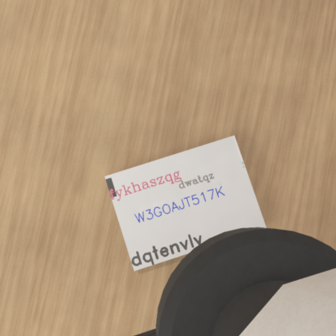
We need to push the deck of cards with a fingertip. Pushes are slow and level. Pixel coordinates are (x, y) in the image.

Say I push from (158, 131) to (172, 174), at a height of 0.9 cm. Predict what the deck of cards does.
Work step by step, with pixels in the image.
In the image, it goes mostly down.
The center of mass is at (183, 202).
The push's line passes through the center of mass.
Pushing down, through the center of mass, slides it with almost no turn.
Answer: It slides along with almost no turn.
